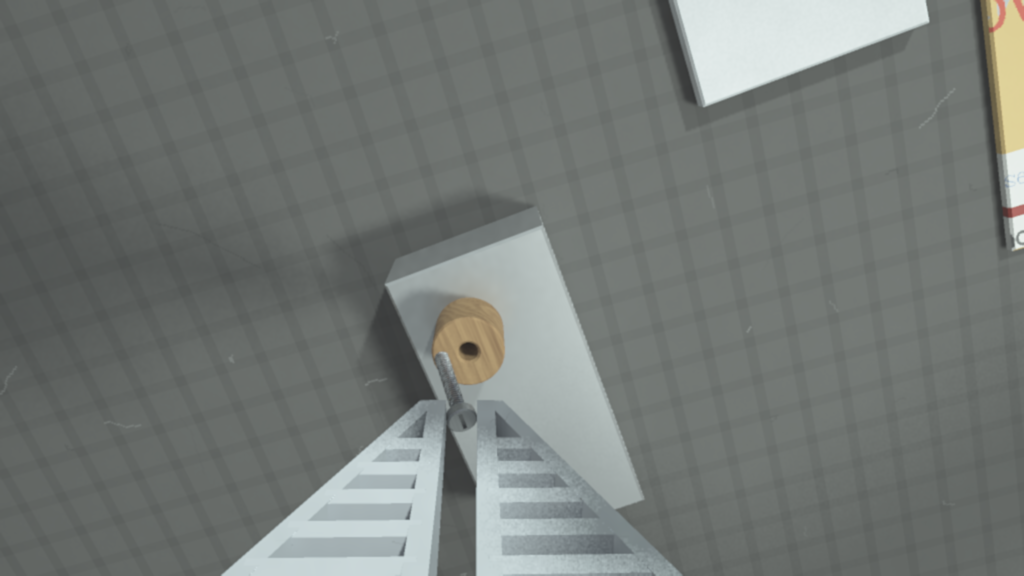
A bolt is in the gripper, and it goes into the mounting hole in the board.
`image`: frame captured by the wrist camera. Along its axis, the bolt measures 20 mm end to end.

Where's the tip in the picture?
(441, 357)
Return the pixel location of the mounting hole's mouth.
(468, 352)
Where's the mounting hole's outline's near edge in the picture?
(469, 343)
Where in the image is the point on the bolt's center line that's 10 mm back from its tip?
(451, 387)
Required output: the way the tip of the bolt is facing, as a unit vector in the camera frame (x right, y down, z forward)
[-0.28, -0.53, 0.80]
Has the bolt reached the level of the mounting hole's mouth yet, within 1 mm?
no
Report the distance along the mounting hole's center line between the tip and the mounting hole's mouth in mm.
4 mm
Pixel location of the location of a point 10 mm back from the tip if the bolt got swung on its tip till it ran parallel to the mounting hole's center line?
(438, 377)
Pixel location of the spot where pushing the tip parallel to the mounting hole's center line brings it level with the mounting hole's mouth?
(442, 348)
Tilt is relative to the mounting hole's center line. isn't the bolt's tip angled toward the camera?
yes
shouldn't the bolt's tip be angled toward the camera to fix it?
no
